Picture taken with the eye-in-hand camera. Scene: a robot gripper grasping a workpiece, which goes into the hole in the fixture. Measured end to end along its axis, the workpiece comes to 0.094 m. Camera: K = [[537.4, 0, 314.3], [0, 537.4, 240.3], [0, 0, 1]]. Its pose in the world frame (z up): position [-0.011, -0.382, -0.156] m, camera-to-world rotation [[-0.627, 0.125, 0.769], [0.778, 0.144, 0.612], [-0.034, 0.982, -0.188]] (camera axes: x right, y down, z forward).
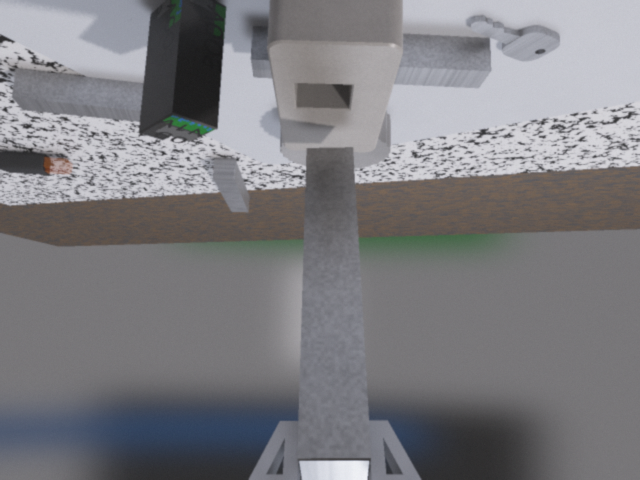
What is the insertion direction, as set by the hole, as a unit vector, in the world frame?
[0.00, 0.00, -1.00]
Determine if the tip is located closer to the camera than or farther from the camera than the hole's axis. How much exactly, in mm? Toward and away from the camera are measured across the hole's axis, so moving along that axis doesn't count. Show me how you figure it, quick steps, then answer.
Tip at (330, 164), hole at (322, 97)
Gap along the axis ≈ 11.4 mm
Pushed straight in, it lands at (331, 130)
Its miss has a component of 32.5 px farther from the camera
Scale that way ≈ 1.39 px/mm
Offset = 32.5 / 1.39 = 23.4 mm
Final answer: Farther, 23.4 mm
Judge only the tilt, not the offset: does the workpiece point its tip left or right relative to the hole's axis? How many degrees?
Left, 1°
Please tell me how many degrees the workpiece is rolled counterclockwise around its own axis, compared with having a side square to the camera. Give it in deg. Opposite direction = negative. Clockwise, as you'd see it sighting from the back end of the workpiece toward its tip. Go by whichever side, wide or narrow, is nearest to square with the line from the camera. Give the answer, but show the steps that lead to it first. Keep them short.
Across its tip, its midline runs from (307, 164) to (352, 163)
Square to the camera, that would run from (307, 164) to (352, 163)
So it's rolled about 0°
Final answer: 0
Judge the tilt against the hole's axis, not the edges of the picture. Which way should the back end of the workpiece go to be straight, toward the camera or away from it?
Away from the camera, by 30°.
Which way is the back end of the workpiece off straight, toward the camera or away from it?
Toward the camera, by 30°.
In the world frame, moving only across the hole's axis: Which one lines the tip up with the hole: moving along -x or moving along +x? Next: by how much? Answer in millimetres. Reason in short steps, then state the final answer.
Move right ≈ -2.7 mm, along [-0.64, 0.77, 0.00]
Move farther from the camera ≈ -23.3 mm, along [0.77, 0.64, 0.00]
x: -2.7 × -0.64 + -23.3 × 0.77 = -16.2 mm
Final answer: -x, 16.2 mm
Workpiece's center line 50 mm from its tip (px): (331, 294)
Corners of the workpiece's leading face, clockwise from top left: (306, 147), (353, 146), (352, 180), (308, 181)
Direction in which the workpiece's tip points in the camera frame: [0.01, -0.76, 0.65]
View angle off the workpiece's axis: 41°
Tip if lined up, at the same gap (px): (321, 136)
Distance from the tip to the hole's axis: 23.5 mm
